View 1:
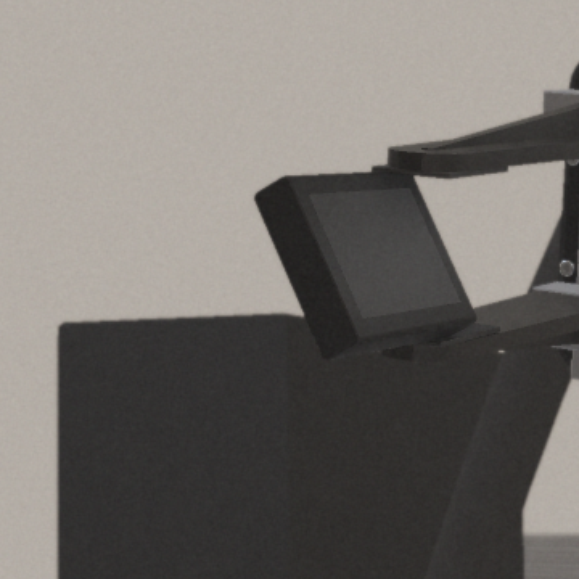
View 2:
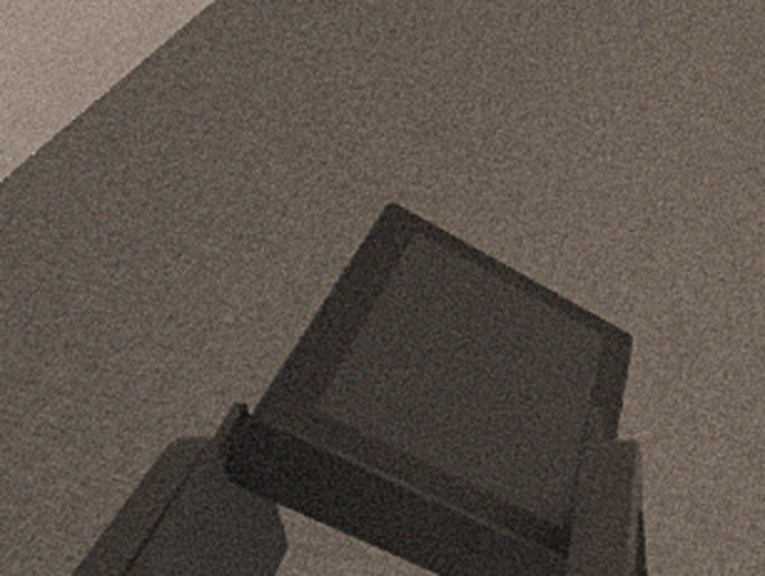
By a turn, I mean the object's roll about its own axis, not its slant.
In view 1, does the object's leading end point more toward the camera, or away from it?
toward
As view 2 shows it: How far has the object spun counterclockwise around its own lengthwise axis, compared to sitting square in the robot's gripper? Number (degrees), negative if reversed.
-32
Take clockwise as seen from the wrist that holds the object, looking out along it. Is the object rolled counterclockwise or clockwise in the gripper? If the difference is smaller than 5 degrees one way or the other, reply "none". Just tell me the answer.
clockwise
